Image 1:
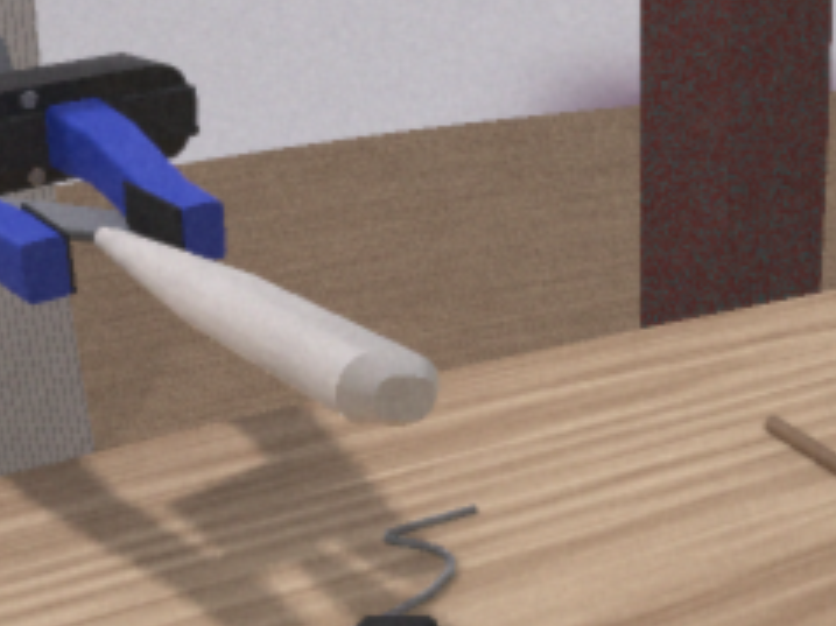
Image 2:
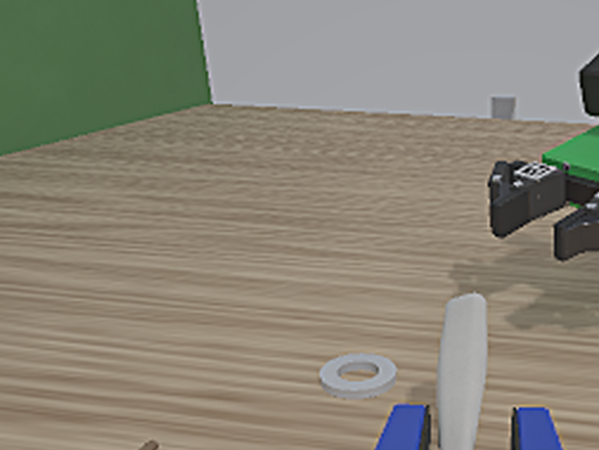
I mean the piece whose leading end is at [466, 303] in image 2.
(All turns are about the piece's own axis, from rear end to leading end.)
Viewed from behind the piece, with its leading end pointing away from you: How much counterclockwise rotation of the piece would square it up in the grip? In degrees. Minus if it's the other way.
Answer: -18

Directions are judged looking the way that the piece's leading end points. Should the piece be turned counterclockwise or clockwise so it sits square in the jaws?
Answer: Clockwise

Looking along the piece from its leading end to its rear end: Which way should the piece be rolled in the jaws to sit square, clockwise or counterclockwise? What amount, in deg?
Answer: Counterclockwise, 18°

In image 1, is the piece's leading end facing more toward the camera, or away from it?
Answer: Toward
